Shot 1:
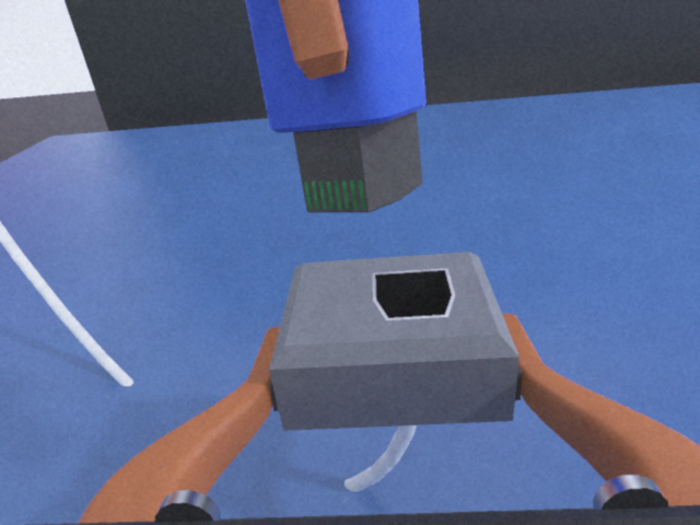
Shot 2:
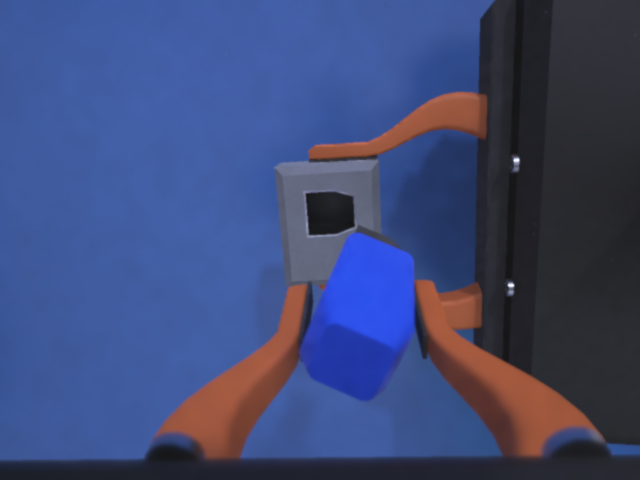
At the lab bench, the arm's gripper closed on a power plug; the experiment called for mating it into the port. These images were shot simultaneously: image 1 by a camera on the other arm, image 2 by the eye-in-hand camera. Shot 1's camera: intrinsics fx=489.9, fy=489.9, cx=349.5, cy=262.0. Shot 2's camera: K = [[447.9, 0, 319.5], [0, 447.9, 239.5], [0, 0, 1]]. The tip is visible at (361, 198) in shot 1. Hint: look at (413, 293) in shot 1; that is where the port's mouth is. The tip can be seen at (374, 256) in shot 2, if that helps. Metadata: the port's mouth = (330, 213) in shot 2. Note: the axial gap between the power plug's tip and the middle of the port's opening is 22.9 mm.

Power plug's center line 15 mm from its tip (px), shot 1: (345, 79)
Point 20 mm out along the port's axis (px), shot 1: (409, 185)
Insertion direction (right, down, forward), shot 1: [0.09, 0.86, 0.49]
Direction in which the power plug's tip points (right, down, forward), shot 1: [0.14, 0.93, 0.35]
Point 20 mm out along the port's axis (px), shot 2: (328, 229)
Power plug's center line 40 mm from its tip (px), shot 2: (355, 340)
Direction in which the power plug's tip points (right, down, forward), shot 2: [0.19, -0.31, 0.93]
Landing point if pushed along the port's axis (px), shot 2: (368, 234)
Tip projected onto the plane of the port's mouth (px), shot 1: (373, 334)
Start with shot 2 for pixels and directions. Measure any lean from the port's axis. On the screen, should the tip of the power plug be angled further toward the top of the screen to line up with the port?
No
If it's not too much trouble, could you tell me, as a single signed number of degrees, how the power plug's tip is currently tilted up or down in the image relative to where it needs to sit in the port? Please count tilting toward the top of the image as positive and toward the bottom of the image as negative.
+4°
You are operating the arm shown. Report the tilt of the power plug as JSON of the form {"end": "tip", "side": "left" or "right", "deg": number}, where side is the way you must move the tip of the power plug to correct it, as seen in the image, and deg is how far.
{"end": "tip", "side": "left", "deg": 8}
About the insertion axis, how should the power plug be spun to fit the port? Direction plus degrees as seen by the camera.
CCW 25°
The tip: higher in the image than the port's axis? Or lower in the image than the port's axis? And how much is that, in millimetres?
Lower, 6 mm
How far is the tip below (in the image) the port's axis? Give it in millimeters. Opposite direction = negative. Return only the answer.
6
